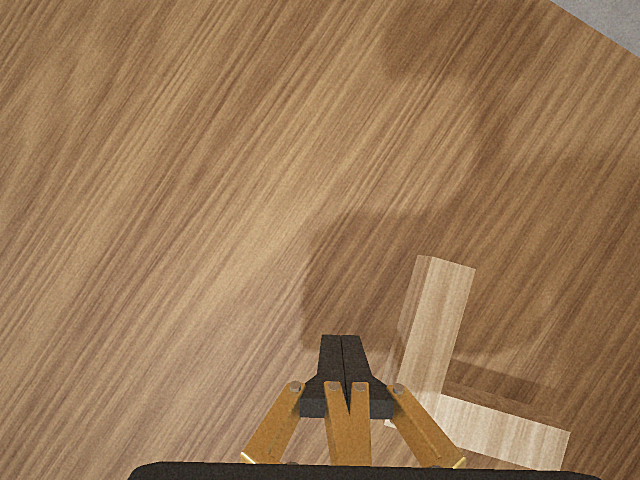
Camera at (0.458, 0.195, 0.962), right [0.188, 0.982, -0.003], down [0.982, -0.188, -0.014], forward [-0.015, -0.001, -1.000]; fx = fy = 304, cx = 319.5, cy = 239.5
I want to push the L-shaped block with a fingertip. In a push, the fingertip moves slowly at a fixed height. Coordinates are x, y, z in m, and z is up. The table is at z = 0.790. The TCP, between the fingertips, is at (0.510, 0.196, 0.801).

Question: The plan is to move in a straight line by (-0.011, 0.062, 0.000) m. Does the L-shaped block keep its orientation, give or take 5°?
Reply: No
